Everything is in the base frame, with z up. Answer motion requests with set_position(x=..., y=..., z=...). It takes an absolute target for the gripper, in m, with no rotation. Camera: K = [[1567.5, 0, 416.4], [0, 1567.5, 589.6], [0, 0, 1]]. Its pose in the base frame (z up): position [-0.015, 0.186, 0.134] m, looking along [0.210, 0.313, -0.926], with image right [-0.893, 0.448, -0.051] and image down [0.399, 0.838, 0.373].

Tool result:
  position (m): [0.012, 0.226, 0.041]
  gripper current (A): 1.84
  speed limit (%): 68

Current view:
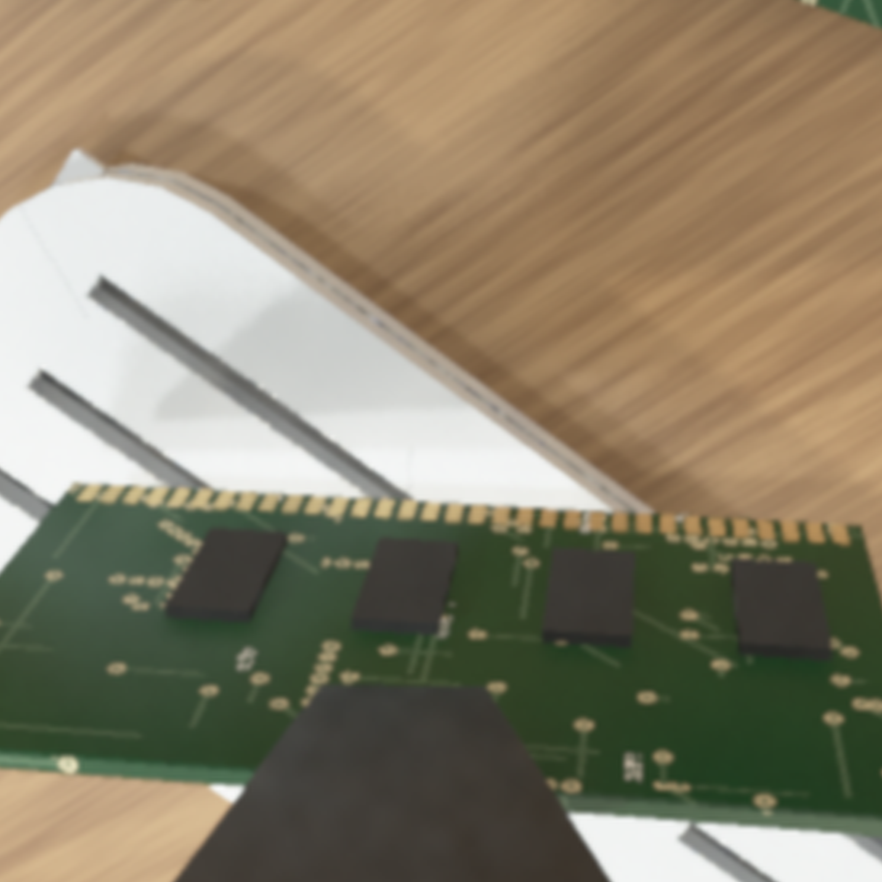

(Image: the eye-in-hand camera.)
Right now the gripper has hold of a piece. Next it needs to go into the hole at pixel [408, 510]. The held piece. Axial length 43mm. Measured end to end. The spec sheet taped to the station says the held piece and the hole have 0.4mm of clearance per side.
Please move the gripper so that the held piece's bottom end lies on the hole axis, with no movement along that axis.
set_position(x=0.017, y=0.227, z=0.041)
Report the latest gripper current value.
1.84 A
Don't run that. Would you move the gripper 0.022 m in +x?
set_position(x=0.034, y=0.226, z=0.041)
